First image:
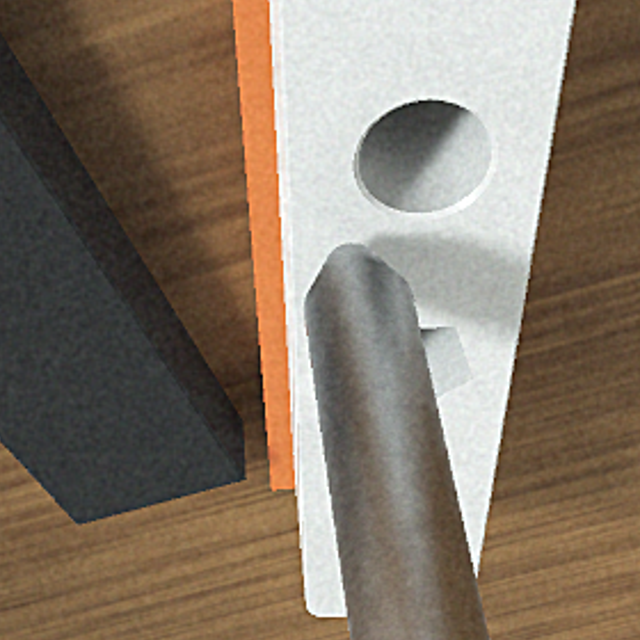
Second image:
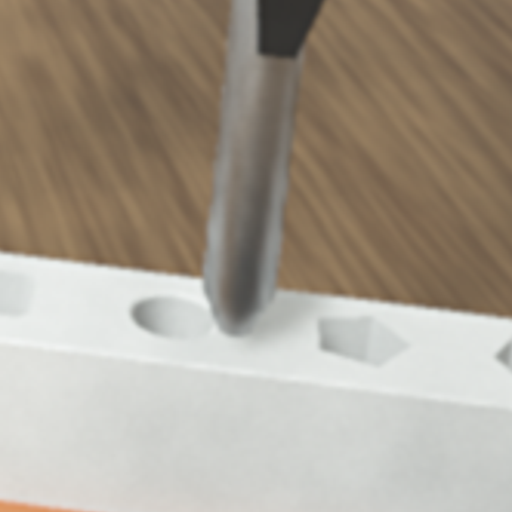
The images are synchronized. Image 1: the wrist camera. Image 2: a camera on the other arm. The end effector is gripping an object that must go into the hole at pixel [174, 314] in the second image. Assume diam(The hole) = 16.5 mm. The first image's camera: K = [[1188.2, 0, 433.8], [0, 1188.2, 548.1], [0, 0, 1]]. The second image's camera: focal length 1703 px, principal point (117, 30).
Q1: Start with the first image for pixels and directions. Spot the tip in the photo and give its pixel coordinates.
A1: (350, 262)

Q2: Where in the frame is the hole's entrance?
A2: (426, 162)

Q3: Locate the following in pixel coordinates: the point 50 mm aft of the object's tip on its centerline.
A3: (409, 586)

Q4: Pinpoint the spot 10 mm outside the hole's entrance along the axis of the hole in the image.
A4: (437, 217)

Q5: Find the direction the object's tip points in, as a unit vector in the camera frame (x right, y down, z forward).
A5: [-0.16, -0.80, 0.57]

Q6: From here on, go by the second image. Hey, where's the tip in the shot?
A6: (234, 328)

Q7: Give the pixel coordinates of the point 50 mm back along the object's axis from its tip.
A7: (261, 83)

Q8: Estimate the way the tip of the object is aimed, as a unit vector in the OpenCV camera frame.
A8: [-0.07, 0.94, 0.34]

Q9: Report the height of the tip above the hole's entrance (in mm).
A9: 4.4 mm

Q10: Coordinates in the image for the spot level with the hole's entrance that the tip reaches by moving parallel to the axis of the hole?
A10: (231, 348)

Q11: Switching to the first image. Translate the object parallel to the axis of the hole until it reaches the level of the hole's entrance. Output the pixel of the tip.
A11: (347, 238)

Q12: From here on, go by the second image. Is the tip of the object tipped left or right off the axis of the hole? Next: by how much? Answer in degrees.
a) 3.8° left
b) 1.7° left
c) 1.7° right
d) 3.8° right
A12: c

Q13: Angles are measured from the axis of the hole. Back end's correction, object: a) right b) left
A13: a

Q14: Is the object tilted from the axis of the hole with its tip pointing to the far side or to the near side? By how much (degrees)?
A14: near side, 1.5°

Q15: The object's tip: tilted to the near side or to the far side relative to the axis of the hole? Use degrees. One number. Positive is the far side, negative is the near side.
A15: -1.5

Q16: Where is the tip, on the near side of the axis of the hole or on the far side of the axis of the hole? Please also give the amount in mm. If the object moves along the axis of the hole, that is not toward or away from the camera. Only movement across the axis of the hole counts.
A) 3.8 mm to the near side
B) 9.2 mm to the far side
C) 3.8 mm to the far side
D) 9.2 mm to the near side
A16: D

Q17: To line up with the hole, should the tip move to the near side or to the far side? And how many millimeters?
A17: far side, 9.2 mm
